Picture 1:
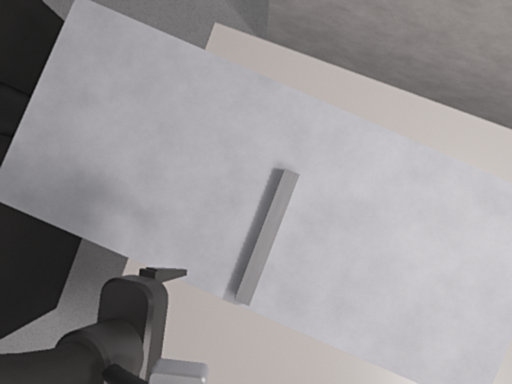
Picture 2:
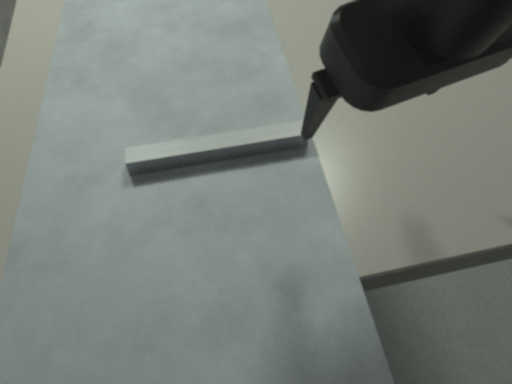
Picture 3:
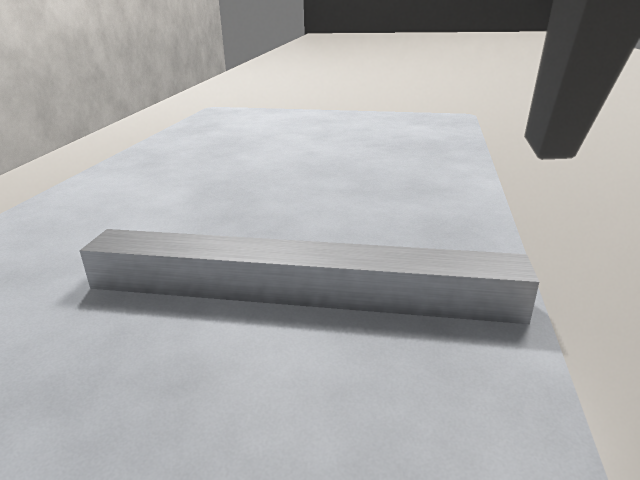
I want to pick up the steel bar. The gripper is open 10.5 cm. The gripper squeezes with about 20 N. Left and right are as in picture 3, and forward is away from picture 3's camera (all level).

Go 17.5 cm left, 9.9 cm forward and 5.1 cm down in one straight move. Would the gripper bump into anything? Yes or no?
No
